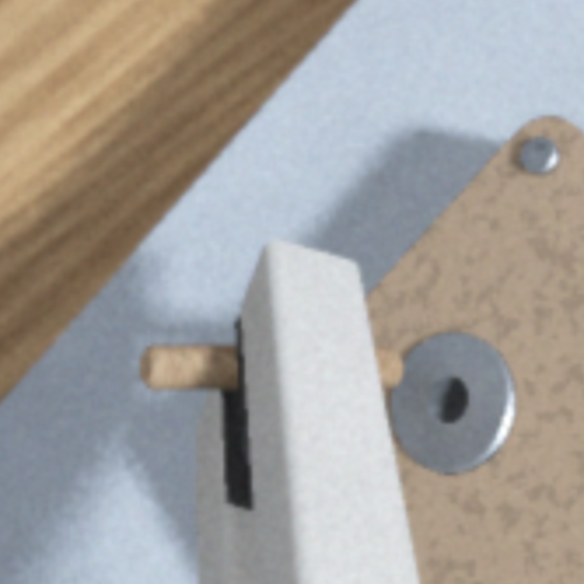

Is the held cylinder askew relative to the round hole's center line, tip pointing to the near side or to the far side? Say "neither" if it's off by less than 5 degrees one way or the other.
near side
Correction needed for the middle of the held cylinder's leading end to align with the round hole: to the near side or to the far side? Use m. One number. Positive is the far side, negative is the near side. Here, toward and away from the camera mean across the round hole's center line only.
-0.0064
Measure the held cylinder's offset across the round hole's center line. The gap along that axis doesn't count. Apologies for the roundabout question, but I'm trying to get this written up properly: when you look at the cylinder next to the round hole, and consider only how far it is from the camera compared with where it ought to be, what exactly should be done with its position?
Move it closer to the camera
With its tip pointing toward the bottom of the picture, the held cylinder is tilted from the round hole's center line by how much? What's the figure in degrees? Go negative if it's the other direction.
-22
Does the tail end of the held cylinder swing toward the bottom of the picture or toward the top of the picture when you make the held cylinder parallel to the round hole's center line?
up
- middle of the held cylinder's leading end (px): (395, 366)
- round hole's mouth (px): (448, 399)
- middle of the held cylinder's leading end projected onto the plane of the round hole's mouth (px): (406, 372)
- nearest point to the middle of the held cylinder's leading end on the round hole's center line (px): (436, 393)
